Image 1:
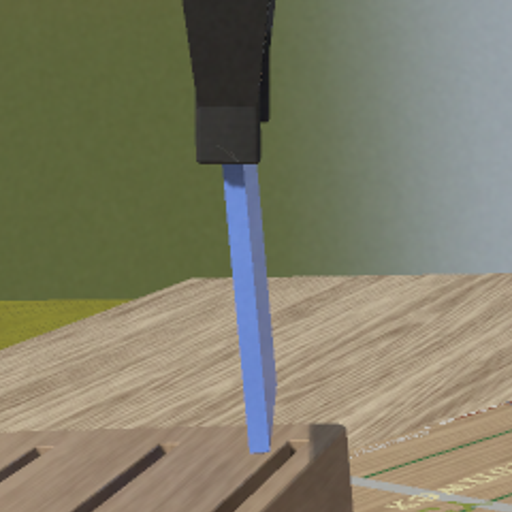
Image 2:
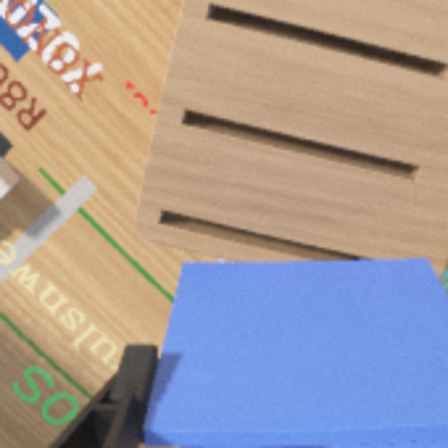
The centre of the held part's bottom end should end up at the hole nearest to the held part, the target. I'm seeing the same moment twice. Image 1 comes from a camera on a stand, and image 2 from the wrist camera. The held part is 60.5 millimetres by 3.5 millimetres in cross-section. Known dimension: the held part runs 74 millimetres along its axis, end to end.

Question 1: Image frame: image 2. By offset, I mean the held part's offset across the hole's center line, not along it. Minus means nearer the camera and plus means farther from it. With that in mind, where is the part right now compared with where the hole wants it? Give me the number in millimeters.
+2.7 mm
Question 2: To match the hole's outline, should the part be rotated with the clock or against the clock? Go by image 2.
with
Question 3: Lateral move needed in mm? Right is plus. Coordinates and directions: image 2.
-7.2 mm
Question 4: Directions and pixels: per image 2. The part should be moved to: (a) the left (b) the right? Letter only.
a
